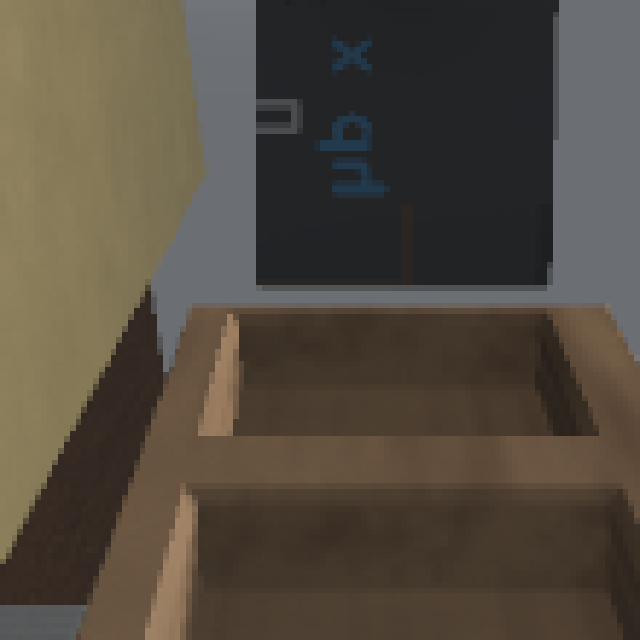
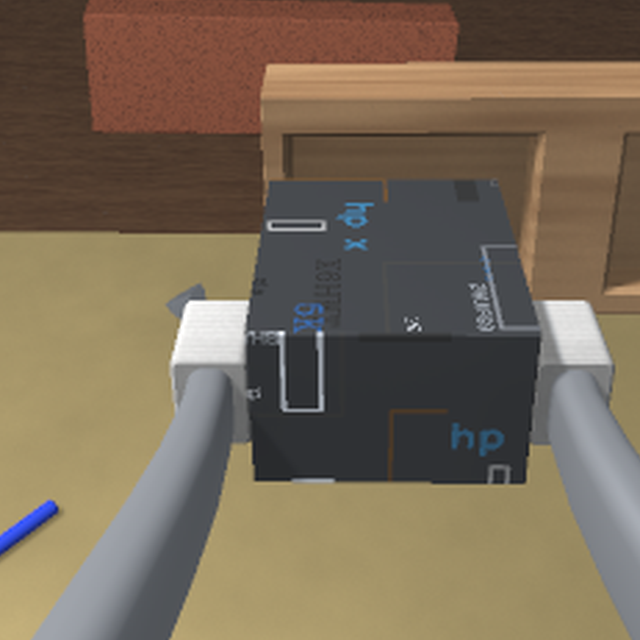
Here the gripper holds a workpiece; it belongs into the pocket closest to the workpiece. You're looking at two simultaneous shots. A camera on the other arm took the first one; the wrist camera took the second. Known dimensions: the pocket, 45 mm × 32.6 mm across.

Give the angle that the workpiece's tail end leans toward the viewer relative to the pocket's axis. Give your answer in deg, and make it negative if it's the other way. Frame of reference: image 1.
0
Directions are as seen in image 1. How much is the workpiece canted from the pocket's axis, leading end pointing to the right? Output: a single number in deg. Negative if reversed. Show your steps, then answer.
Leading end at [398, 246]
20 mm back along its center line: [400, 45]
If it were straight, that would be at [399, 45]
The difference has a component of 0.2 px to the right
At about 10.24 px/mm, that's 0.2 / 10.24 = 0.0 mm
Its tail end leans asin(0.0 / 20) = 0° that way
So: 0
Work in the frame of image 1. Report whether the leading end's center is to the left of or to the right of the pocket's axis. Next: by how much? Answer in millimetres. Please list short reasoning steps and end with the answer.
Leading end at [398, 246], pocket at [393, 366]
Gap along the axis ≈ 10.9 mm
Pushed straight in, it lands at [398, 351]
Its miss has a component of 5.0 px to the right
Scale that way ≈ 10.04 px/mm
Offset = 5.0 / 10.04 = 0.5 mm
So: right, 0.5 mm
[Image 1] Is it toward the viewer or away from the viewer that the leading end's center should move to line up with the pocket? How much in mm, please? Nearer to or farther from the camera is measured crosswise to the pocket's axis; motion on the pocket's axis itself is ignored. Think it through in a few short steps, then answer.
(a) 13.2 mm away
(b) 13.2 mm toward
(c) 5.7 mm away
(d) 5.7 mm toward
Image 1: leading end at [398, 246], pocket at [393, 366]
Image 2: leading end at [382, 245], pocket at [410, 217]
Let g be the gap along the axis, d the offset away from image 1's camera, and s the offset to the right in image 1
s ≈ 0.5 mm
In image 1 it looks 12.0 mm out along the axis: 0.97 g + 0.25 d = 12.0
In image 2 it looks -5.6 mm across the axis (right is positive): -0.99 d + 0.15 s = -5.6
Solving: g = 10.9 mm, d = 5.7 mm
So: d
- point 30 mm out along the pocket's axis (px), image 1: [394, 60]
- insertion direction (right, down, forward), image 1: [0.00, 0.98, 0.22]
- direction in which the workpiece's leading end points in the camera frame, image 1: [0.00, 0.98, 0.21]
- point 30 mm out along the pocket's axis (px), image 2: [421, 313]
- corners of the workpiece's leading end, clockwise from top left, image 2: [269, 179], [497, 179], [487, 307], [275, 306]
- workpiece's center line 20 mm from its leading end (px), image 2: [385, 312]
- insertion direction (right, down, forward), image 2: [0.02, -0.45, 0.89]
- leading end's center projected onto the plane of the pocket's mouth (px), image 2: [380, 214]
